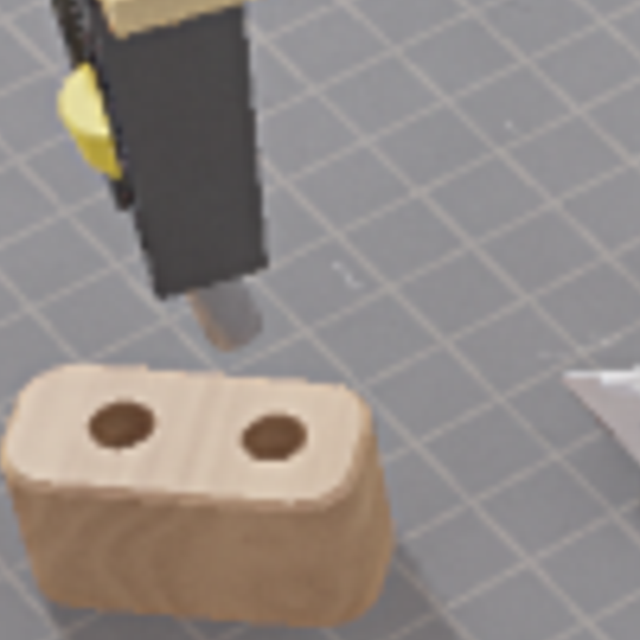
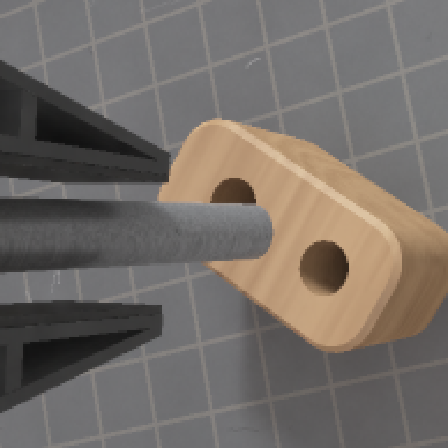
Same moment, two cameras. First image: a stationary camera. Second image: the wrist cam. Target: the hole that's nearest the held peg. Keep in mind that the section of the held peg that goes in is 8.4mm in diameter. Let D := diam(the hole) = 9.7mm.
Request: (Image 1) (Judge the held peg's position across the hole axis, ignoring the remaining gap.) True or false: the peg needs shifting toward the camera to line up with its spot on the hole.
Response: True
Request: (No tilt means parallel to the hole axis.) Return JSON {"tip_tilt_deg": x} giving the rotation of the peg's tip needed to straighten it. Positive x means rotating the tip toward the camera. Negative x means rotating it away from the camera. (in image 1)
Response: {"tip_tilt_deg": 4}
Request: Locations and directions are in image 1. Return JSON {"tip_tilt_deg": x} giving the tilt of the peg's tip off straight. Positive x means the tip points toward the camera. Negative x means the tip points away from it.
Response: {"tip_tilt_deg": -4}
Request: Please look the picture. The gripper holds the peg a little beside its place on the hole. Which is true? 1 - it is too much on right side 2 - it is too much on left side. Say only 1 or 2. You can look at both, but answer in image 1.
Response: 2
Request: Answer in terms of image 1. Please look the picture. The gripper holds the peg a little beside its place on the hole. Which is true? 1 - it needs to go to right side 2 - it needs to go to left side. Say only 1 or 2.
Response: 1
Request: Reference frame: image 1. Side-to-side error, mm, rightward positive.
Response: -2.0 mm
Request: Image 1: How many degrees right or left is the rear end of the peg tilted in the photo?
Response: 10° left.
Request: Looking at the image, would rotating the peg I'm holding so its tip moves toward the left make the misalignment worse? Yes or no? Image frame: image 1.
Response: No
